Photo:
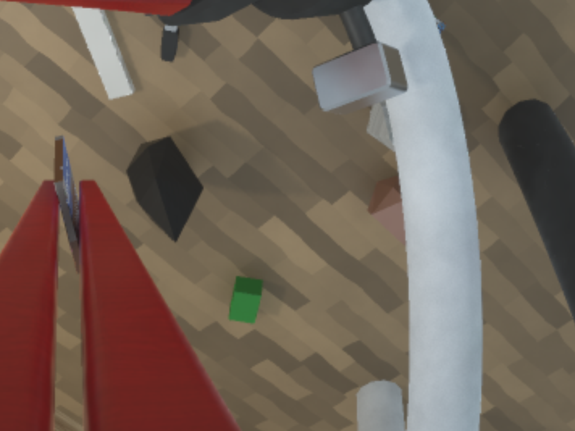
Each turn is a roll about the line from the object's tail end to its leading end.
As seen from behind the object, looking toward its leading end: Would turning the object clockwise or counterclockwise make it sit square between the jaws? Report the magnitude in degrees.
13 degrees clockwise

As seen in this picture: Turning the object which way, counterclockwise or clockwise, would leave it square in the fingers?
Clockwise

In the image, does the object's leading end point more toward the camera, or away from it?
Away
